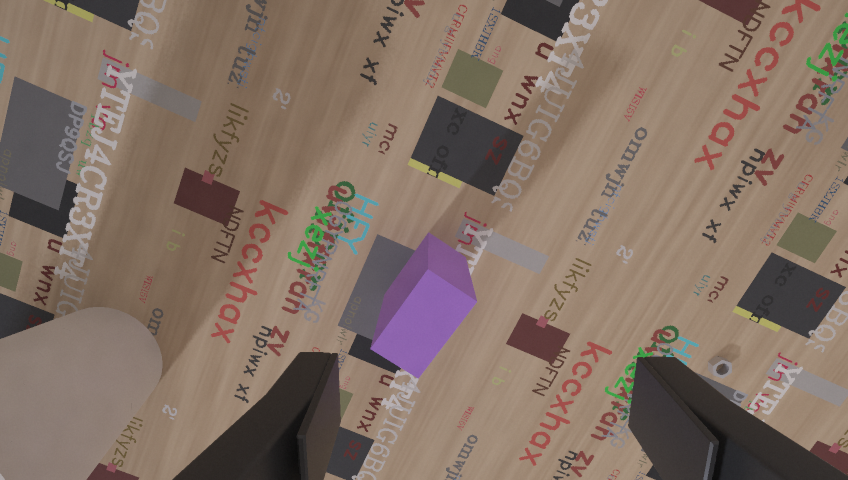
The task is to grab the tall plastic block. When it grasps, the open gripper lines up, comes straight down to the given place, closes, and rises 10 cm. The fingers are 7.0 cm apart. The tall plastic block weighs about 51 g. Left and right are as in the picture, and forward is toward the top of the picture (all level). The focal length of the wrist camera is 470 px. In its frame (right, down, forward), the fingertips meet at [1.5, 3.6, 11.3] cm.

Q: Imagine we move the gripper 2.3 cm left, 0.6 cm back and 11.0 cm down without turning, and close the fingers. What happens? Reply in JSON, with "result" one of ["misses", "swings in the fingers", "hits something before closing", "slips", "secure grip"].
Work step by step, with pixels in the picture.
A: Open fingertips: [336, 271] and [484, 272]
Their height above the table: 2.0 cm
Way in: clear.
The fingers overlap it by 4.1 cm from their tips.
Width at the pads: 3.0 cm
Once gripped, the pads press on it head-on.
Weight: about 51 g
Center of mass: [423, 297], 1.0 cm horizontally from the middle of where it's gripped
The pads can hold that.
Answer: {"result": "secure grip"}

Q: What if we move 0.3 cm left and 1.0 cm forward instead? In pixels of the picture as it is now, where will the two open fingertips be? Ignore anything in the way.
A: [326, 351] and [624, 355]

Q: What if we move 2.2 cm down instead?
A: [354, 344] and [599, 347]

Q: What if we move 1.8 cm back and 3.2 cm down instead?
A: [361, 382] and [583, 386]

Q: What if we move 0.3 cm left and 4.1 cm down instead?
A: [354, 318] and [571, 321]

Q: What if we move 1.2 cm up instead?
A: [329, 417] and [654, 421]

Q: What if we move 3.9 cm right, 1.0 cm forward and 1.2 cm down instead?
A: [495, 326] and [766, 330]
